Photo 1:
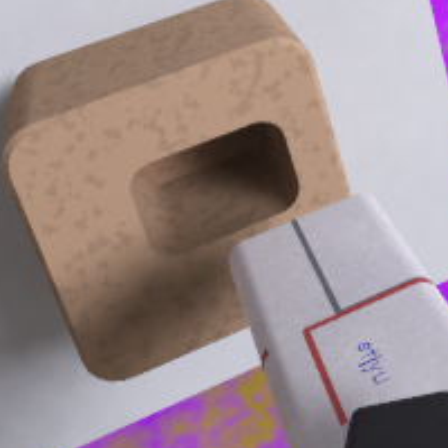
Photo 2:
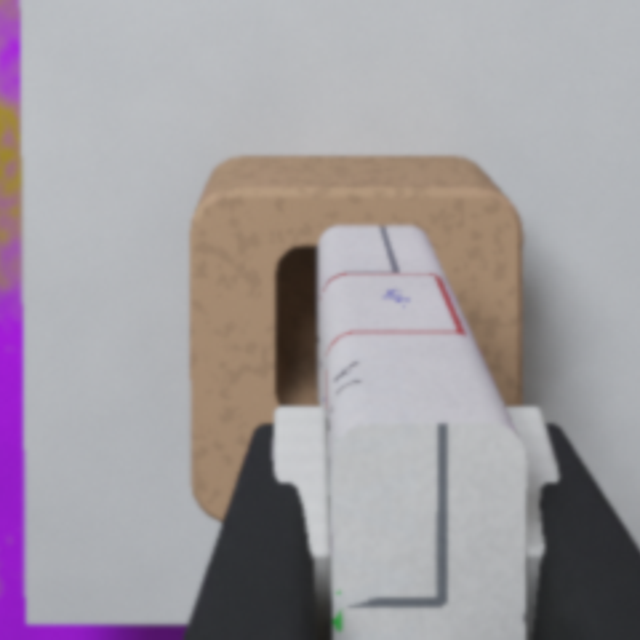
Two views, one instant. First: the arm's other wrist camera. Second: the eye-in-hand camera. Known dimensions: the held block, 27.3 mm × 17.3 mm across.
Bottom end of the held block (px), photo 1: (312, 258)
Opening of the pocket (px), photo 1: (217, 188)
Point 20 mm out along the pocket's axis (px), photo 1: (237, 244)
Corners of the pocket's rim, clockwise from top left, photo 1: (122, 173), (278, 113), (305, 203), (156, 264)
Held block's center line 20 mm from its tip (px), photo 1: (348, 332)
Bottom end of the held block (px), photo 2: (374, 313)
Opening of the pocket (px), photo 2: (334, 332)
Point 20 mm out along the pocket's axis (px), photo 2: (338, 374)
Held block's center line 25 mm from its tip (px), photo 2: (386, 373)
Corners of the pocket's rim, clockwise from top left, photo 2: (274, 245), (394, 245), (393, 419), (274, 419)
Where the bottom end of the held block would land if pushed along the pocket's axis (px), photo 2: (364, 269)
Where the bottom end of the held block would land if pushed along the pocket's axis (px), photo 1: (278, 190)
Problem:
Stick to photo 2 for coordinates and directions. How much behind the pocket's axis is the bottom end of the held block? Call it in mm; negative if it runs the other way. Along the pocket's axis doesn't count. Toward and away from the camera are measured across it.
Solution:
-10.3
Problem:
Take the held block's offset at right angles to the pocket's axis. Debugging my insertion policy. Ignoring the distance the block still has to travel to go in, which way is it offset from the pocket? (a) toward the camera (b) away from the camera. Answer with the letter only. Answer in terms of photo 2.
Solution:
a
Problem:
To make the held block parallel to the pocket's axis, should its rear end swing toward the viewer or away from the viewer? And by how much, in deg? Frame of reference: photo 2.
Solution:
0°
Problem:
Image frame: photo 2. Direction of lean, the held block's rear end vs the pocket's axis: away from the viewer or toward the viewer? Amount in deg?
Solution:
0°
